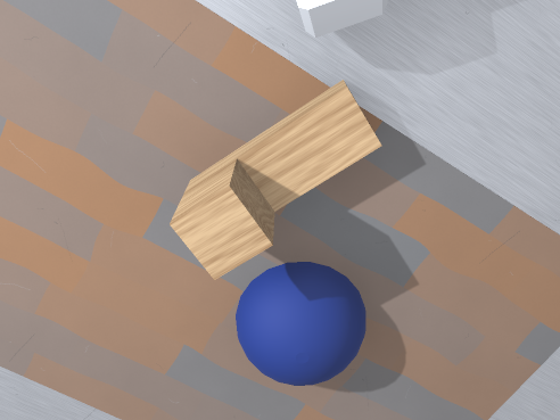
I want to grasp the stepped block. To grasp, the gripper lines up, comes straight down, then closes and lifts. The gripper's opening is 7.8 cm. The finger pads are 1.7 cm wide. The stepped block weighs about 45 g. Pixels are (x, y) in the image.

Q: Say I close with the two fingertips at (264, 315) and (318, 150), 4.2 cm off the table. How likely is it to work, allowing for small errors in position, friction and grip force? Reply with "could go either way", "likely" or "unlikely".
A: unlikely
